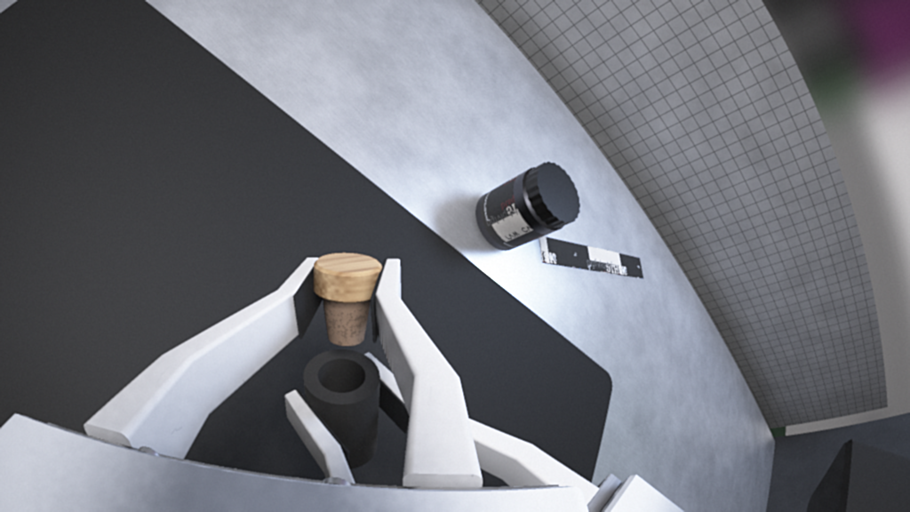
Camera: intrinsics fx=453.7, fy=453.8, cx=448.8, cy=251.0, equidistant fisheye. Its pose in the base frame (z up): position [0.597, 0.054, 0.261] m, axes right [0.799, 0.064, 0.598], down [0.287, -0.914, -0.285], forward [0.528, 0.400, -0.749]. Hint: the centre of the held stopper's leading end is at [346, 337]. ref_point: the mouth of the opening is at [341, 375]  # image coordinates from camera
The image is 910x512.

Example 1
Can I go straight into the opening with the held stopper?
No. Tilt the held stopper's rear end 14° towards the camera, pivoting on its tip. Move the held stopper 1.8 mm left and 9.4 mm towards the camera. Then guide it straight in.
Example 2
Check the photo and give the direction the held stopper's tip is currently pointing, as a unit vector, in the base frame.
[0.34, -0.78, -0.53]
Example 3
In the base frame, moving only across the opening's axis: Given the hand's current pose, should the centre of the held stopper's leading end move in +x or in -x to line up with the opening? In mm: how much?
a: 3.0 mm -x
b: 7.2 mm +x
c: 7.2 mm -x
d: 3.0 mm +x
a
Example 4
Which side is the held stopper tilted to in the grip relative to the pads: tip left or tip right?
left
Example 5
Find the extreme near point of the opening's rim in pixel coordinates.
[342, 392]
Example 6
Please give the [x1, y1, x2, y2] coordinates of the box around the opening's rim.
[317, 358, 365, 392]
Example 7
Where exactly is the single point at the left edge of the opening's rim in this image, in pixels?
[317, 375]
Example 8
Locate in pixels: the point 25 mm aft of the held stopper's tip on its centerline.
[347, 270]
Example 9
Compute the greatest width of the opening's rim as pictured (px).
48 px
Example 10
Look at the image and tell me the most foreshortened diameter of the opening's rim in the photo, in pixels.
34 px
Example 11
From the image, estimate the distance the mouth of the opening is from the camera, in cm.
16.3 cm
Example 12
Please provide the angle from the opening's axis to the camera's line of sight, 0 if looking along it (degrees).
44°
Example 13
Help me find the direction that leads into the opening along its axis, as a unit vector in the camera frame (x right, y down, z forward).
[-0.13, 0.86, 0.49]
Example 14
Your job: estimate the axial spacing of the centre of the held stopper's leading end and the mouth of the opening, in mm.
9.6 mm
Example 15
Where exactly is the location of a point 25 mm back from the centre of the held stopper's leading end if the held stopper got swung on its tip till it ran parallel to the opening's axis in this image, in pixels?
[346, 278]
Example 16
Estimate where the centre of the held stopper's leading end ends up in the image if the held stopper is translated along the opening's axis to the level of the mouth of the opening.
[346, 356]
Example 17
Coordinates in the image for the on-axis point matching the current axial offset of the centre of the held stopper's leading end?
[341, 355]
